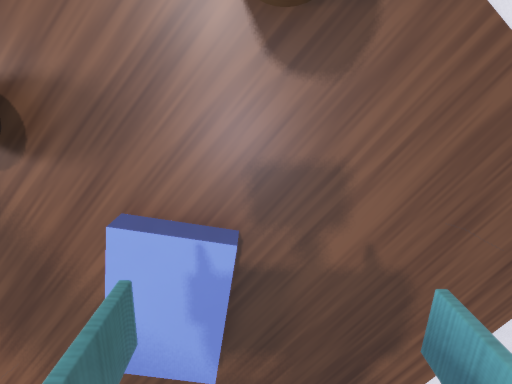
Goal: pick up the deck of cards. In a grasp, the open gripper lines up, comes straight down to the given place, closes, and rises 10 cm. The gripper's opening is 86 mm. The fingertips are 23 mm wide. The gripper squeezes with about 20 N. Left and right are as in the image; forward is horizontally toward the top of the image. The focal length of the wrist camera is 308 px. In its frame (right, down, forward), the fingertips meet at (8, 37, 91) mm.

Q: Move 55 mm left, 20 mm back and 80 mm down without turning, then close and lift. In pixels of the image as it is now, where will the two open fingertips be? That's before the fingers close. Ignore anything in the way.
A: (94, 247) and (248, 251)

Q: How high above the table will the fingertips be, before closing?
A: 10 mm

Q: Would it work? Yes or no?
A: Yes

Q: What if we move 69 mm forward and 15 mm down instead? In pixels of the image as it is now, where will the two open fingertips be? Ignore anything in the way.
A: (126, 63) and (438, 74)

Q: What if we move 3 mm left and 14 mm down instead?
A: (141, 284) and (394, 291)

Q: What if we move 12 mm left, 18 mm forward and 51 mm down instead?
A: (148, 199) and (344, 206)

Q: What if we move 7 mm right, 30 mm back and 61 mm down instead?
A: (199, 282) and (366, 286)

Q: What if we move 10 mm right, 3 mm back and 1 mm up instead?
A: (169, 323) and (458, 330)

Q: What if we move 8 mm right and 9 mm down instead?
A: (172, 293) and (436, 300)

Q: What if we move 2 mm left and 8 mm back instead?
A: (131, 333) and (414, 340)
